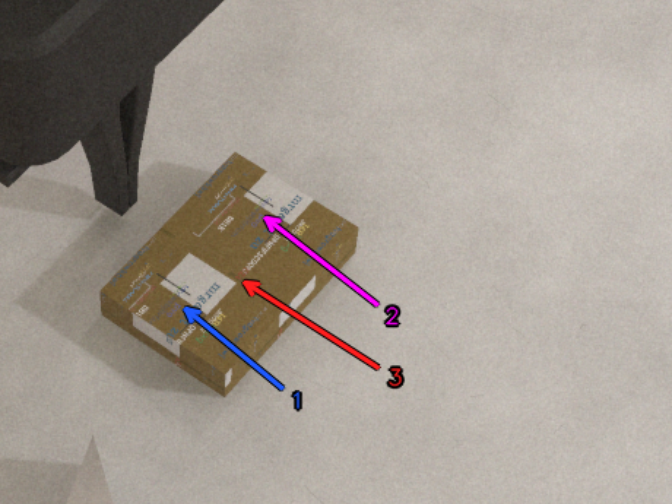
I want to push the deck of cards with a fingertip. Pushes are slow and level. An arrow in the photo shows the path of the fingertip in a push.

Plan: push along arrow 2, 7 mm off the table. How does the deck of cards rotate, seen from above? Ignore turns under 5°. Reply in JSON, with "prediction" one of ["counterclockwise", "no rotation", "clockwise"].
{"prediction": "counterclockwise"}
